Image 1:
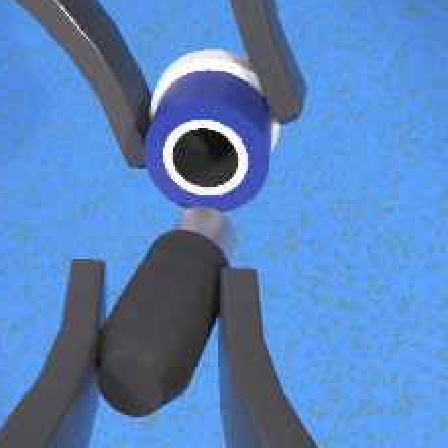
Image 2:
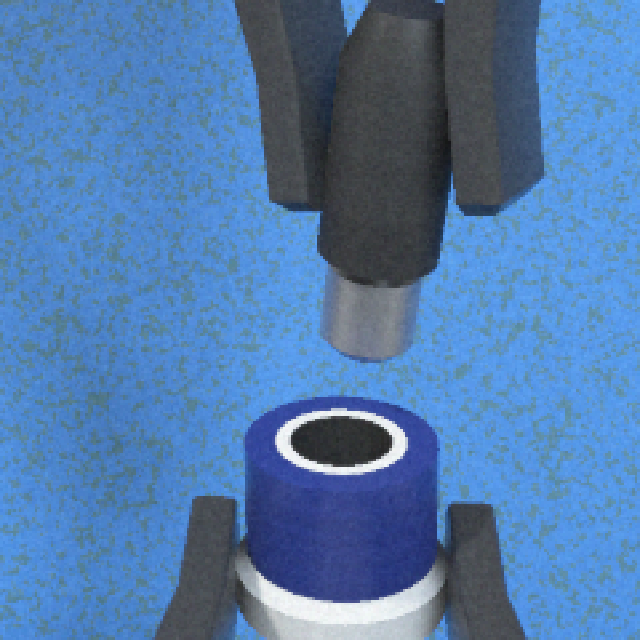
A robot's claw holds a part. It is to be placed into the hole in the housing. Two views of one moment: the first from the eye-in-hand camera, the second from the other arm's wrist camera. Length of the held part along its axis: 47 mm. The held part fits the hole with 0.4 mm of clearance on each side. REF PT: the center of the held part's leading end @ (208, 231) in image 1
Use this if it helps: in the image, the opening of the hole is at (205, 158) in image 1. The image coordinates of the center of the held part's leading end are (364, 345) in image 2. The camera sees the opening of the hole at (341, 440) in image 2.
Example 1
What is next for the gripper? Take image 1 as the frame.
Tilt the part's back end 9° right, pivoting on its leading end. Move the part 3.4 mm left and 10.6 mm towards the camera. Then push it straight in.
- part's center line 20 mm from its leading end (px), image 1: (179, 288)
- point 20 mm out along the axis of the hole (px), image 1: (193, 214)
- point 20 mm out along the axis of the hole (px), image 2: (341, 293)
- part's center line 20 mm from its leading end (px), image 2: (383, 210)
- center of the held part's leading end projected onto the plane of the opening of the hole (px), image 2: (364, 402)
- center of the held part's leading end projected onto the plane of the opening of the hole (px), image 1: (212, 208)
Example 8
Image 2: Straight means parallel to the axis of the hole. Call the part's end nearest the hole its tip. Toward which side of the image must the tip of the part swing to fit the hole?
Right
